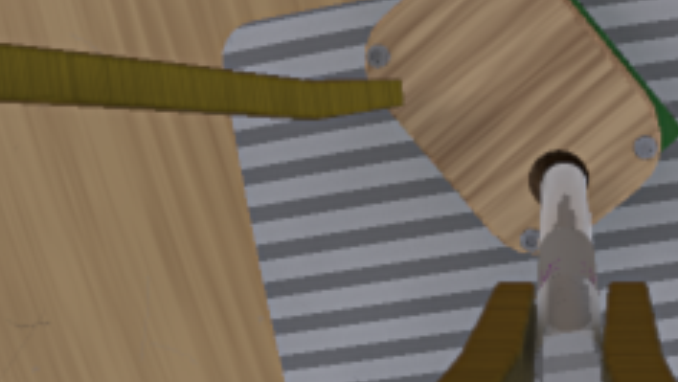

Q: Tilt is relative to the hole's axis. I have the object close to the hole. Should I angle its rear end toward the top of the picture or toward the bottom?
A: Top
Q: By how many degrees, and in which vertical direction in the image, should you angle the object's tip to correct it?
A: 6° down
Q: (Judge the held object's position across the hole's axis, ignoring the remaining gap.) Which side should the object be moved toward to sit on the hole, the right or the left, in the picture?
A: left
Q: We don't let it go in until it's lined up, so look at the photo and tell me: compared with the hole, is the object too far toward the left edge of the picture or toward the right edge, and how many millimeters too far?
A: Toward the right edge, 1.4 mm
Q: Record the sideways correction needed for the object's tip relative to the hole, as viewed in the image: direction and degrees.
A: Right, 4°
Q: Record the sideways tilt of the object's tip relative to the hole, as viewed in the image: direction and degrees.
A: Left, 4°
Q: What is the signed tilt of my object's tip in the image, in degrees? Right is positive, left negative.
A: -4°
